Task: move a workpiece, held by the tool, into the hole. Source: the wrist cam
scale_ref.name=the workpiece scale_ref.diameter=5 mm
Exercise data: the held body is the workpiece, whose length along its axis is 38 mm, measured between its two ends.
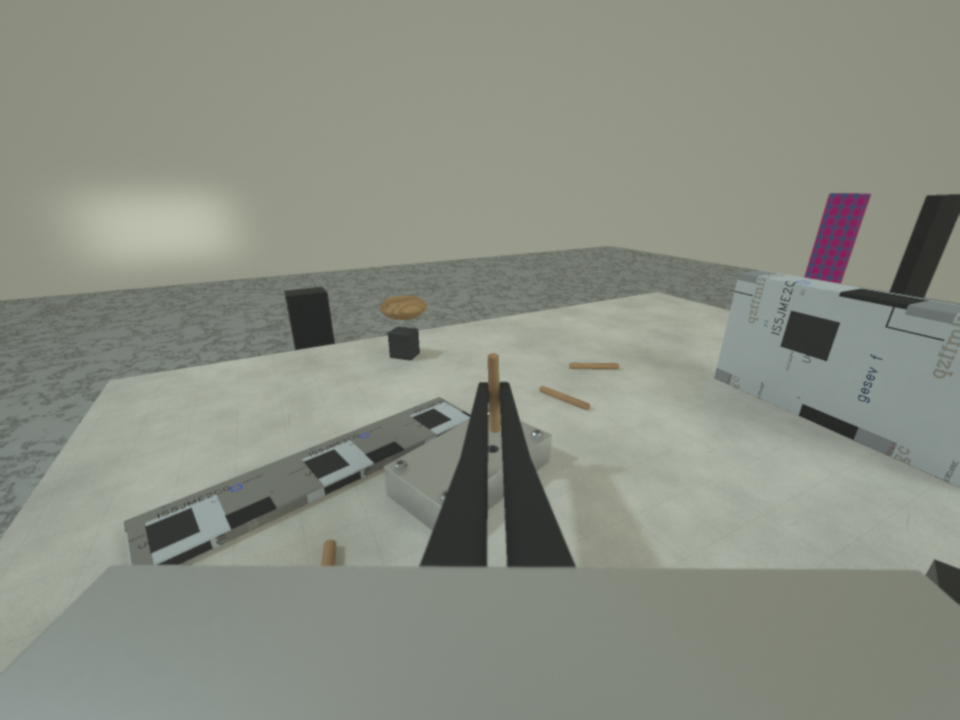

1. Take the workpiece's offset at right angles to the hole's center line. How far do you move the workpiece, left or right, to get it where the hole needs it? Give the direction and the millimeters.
1.1 mm left
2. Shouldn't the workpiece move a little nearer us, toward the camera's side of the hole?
No
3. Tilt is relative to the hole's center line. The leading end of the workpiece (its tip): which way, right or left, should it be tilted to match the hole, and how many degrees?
Left, 2°
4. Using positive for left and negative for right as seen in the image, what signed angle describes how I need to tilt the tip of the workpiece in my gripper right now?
2°
